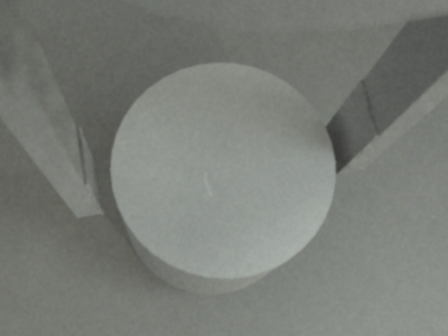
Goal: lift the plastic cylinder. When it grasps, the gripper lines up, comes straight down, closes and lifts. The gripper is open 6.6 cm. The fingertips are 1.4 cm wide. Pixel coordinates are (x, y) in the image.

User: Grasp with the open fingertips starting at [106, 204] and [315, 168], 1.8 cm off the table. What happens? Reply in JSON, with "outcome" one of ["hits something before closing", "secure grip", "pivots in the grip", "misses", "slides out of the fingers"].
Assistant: {"outcome": "secure grip"}
